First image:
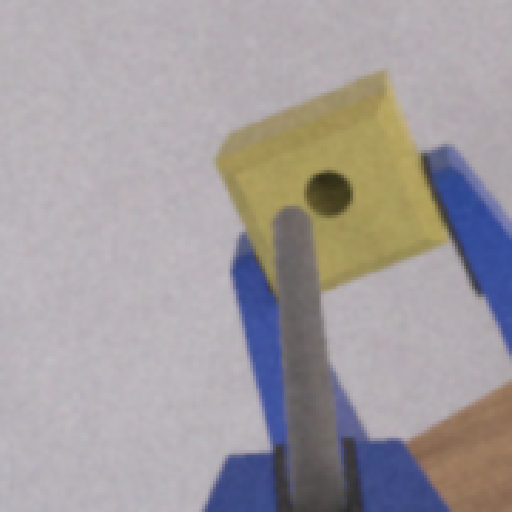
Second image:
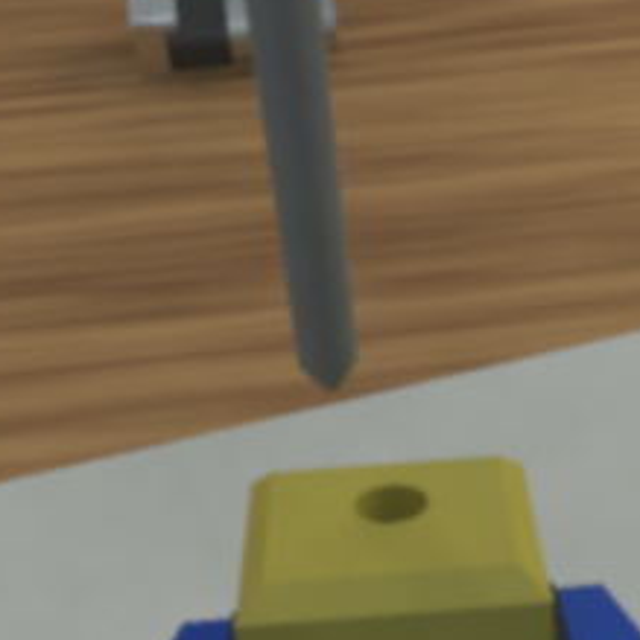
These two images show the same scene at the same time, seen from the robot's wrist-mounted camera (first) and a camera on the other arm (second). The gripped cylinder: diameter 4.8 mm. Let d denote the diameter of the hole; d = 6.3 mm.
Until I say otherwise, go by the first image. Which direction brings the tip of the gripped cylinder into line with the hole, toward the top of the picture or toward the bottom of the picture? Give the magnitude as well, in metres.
0.0001 m down

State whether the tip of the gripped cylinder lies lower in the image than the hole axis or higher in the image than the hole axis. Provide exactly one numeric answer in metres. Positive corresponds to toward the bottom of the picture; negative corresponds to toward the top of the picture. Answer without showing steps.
-0.0001

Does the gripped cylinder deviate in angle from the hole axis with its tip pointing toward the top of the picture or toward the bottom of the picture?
up

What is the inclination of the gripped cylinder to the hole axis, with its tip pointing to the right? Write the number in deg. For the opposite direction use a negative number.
-5

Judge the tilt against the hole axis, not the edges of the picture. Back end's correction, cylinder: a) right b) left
b

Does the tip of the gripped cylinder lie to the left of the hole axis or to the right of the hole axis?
left

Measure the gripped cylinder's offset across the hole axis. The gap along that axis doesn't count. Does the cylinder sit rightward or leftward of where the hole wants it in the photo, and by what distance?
Leftward, 4.3 mm
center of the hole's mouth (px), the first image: (328, 193)
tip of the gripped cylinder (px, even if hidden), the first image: (290, 213)
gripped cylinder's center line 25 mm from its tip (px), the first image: (301, 320)
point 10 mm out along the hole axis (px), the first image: (326, 213)
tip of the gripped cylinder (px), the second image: (331, 387)
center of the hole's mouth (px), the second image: (391, 503)
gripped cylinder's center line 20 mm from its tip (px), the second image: (303, 166)
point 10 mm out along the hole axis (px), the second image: (381, 395)
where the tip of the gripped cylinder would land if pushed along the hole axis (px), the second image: (343, 496)
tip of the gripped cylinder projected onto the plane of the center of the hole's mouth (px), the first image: (295, 192)
